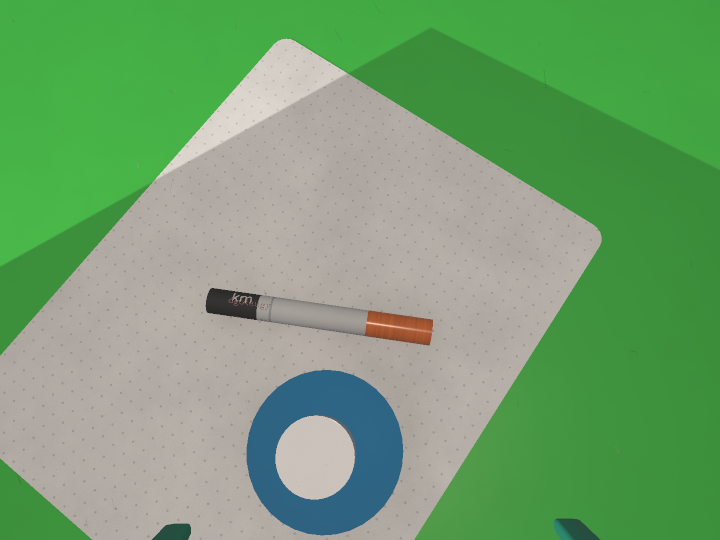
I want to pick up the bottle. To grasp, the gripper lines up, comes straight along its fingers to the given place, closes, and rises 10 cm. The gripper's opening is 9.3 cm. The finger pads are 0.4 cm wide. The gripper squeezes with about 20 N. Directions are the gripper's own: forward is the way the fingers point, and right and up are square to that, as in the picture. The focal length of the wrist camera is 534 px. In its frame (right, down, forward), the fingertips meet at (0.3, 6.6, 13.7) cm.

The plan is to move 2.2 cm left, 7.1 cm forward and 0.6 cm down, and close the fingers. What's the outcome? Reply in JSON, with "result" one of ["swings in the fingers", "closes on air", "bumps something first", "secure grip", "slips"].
{"result": "secure grip"}

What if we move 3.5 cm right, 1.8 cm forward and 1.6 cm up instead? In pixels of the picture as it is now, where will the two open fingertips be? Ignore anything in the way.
(330, 442) and (653, 437)

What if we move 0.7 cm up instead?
(190, 502) and (553, 497)

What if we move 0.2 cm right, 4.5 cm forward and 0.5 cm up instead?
(240, 451) and (513, 447)

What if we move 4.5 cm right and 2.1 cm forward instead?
(365, 493) and (682, 489)

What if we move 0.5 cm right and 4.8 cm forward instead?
(249, 463) and (518, 459)
